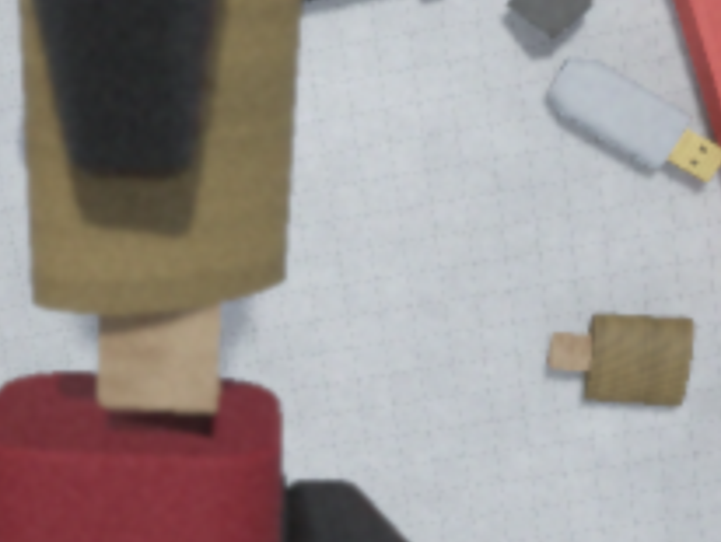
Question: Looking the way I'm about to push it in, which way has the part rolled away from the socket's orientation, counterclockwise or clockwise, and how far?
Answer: Counterclockwise, 28°.
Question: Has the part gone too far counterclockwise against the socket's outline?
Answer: Yes
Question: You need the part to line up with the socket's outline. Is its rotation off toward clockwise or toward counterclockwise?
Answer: It's off toward counterclockwise.
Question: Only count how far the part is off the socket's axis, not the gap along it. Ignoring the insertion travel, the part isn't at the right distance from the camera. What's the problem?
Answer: It's too close to the camera.
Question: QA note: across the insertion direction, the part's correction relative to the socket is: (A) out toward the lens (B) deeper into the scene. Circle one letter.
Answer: B
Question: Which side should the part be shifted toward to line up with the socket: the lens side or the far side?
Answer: the far side
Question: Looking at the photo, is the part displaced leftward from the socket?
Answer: Yes
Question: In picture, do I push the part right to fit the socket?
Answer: Yes
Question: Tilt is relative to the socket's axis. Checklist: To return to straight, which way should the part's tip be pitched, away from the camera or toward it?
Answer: The tip should be pitched 7° toward the camera.
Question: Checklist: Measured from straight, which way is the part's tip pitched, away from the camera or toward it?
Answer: The tip is pitched 7° away from the camera.
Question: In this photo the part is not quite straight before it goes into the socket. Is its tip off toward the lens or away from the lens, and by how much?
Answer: Away from the lens, 7°
